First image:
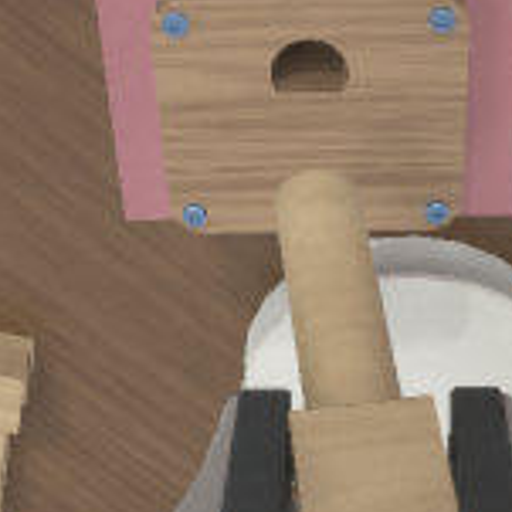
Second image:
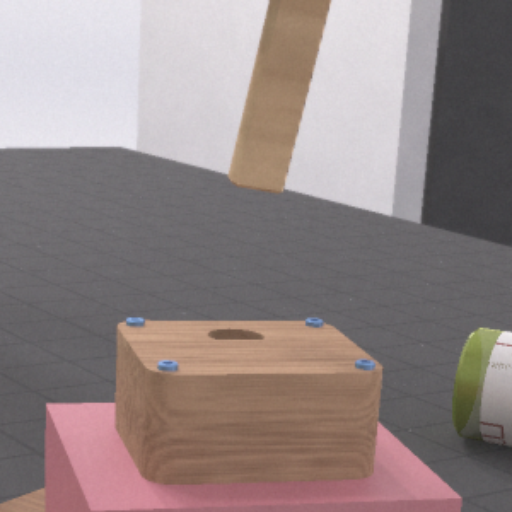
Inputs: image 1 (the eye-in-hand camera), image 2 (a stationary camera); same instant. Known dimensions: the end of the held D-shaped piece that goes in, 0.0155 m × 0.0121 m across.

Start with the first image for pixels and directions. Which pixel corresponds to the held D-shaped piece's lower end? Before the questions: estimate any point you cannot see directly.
[316, 196]
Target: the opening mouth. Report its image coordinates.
[309, 73]
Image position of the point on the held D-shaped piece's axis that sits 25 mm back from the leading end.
[334, 299]
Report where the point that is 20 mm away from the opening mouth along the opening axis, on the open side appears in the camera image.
[306, 124]
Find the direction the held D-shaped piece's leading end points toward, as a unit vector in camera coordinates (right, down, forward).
[-0.15, -0.82, 0.55]
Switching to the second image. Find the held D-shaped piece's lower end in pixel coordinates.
[254, 186]
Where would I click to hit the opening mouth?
[235, 335]
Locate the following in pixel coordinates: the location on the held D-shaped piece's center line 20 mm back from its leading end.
[272, 113]
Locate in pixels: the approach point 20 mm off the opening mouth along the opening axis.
[239, 265]
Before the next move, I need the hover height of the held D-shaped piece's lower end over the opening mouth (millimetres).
42
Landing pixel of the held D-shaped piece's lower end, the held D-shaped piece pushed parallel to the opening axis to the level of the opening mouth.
[246, 337]
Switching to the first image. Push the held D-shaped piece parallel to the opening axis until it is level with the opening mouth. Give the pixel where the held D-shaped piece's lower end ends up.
[322, 82]
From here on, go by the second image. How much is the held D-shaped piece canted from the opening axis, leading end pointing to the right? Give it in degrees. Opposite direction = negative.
-10
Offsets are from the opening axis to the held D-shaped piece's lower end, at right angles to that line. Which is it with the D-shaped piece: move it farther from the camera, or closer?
Move it farther from the camera, 1 mm.
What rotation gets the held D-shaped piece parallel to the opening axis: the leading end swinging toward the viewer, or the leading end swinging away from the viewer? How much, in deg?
8° toward
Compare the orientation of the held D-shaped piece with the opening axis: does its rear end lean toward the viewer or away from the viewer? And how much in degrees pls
8° toward
